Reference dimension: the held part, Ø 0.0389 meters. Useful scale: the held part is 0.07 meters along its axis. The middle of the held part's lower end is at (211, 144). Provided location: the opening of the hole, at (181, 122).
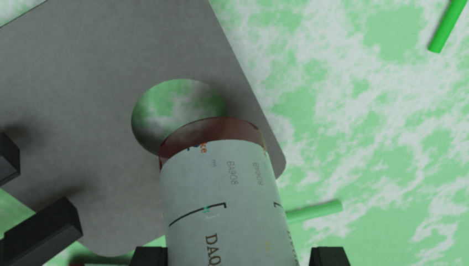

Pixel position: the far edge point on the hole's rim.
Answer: (190, 157)
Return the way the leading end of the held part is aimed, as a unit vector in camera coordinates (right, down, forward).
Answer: [-0.19, -0.82, 0.53]
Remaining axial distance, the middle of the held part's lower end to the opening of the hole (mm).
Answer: 25 mm
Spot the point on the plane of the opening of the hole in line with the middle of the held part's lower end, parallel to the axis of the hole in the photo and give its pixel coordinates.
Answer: (201, 109)
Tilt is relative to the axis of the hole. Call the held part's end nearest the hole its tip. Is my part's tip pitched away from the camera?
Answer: No.
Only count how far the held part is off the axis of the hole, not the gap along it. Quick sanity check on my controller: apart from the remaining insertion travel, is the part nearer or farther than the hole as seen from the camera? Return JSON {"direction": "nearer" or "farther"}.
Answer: {"direction": "nearer"}
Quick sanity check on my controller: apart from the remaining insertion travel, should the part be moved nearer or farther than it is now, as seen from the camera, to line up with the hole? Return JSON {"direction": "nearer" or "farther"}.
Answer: {"direction": "farther"}
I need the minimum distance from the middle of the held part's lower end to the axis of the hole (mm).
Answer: 11 mm
